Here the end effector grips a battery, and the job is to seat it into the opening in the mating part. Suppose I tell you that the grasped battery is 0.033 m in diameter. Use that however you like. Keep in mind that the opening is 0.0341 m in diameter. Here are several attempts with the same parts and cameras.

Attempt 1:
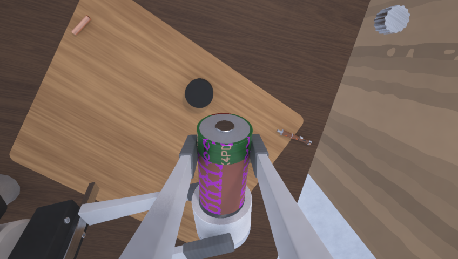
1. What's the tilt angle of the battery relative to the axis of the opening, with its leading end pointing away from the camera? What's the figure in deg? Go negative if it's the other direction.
-1
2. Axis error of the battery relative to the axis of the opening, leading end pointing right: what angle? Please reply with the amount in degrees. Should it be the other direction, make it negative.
-4
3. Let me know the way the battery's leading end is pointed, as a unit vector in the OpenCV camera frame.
[-0.04, 0.82, 0.58]

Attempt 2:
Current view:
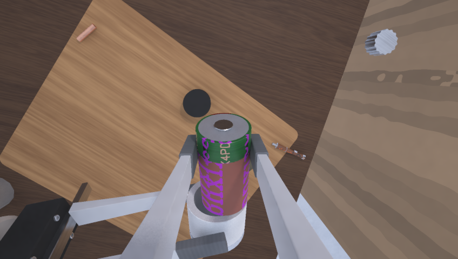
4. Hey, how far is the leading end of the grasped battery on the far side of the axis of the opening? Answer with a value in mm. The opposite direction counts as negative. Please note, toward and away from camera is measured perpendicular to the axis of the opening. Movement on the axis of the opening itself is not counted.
-2.0
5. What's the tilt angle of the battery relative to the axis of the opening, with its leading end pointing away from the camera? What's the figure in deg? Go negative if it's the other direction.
+1
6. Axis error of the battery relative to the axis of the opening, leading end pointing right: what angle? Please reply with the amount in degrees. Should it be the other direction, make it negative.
+1
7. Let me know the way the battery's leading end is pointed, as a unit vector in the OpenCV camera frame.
[0.00, 0.84, 0.55]

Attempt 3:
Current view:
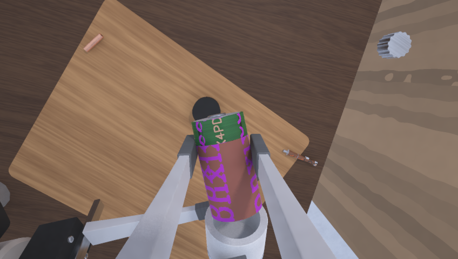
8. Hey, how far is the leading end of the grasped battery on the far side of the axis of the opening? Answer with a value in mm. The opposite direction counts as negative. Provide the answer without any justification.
-7.7
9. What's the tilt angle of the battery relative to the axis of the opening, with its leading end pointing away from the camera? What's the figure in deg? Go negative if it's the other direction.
-25
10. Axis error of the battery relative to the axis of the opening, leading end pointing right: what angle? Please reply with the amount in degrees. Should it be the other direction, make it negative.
+13
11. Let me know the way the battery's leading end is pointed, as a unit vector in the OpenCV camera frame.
[0.20, 0.97, 0.10]

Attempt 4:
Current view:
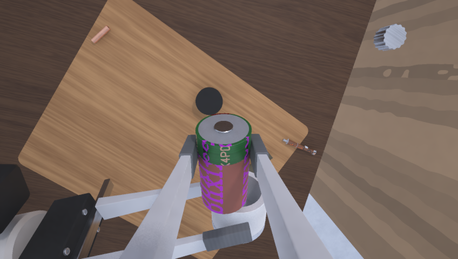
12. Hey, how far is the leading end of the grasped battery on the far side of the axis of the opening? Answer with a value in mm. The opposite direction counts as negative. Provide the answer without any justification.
-7.6
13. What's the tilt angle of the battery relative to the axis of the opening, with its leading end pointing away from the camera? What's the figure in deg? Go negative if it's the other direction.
+4
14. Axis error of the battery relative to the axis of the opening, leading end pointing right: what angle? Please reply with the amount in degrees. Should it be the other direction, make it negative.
0
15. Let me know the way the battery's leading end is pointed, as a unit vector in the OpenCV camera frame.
[0.00, 0.81, 0.59]

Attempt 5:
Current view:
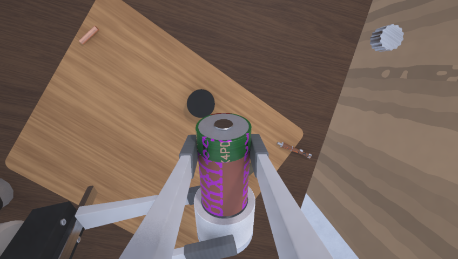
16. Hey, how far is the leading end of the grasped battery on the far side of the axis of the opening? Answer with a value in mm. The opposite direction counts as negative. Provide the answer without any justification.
0.0
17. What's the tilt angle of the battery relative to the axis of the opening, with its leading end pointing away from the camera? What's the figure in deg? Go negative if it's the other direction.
0
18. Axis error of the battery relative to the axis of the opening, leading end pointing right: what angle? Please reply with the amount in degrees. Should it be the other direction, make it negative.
0
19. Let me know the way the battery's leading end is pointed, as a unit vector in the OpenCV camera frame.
[0.00, 0.85, 0.53]

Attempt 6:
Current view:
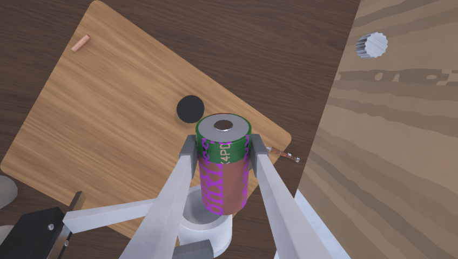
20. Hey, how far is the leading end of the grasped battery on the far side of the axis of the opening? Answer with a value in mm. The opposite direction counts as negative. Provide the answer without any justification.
-3.9
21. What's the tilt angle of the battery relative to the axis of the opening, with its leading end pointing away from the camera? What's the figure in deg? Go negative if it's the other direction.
+2
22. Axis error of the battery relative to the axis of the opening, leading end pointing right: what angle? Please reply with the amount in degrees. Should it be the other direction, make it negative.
0
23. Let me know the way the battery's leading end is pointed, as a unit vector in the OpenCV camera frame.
[0.00, 0.83, 0.56]

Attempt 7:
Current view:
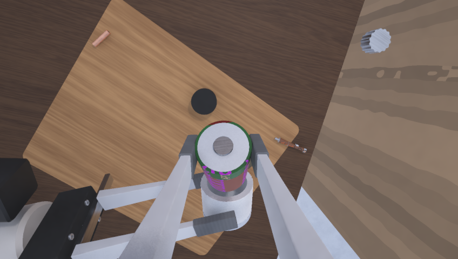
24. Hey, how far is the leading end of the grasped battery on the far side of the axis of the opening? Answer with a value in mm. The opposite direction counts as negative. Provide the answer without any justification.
-2.8
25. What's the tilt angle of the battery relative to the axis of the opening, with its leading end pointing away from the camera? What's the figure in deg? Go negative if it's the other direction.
+35
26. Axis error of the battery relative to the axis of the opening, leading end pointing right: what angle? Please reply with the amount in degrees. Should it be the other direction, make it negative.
+2
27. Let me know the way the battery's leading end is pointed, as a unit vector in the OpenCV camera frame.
[0.02, 0.40, 0.92]

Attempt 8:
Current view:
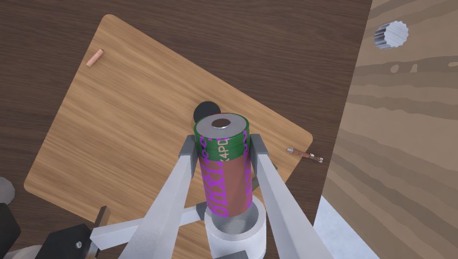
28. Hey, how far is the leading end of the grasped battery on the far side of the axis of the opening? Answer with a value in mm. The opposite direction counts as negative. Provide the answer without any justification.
+5.2
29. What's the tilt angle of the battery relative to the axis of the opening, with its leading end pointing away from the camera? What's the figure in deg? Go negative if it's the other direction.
0
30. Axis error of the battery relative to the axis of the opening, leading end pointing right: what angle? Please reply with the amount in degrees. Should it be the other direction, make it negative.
0
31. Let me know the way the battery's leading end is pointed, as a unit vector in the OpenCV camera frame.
[0.08, 0.86, 0.50]
